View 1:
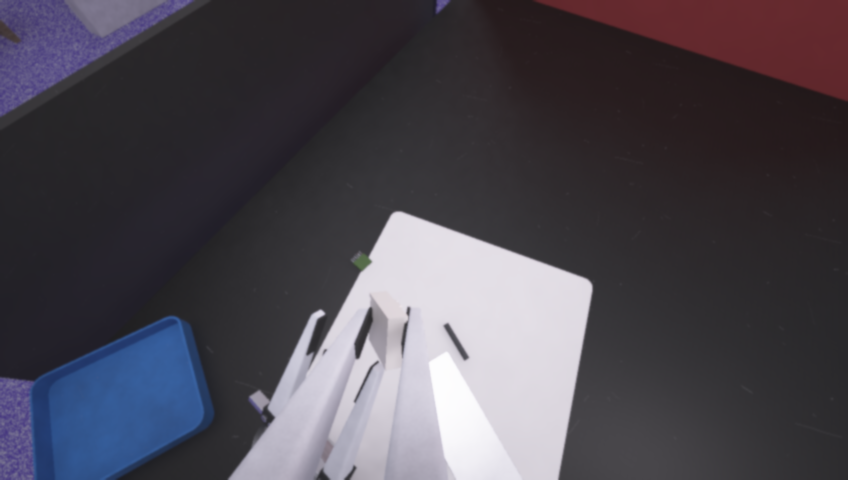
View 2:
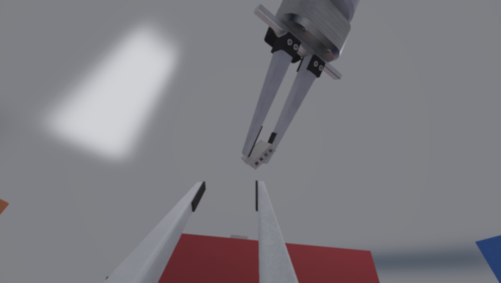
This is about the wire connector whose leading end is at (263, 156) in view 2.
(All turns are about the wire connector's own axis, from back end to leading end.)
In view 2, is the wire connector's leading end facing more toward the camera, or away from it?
toward
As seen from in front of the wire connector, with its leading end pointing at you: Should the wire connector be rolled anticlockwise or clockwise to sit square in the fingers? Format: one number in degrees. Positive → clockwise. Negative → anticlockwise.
-26.0
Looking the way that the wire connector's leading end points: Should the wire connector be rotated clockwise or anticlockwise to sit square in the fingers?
clockwise
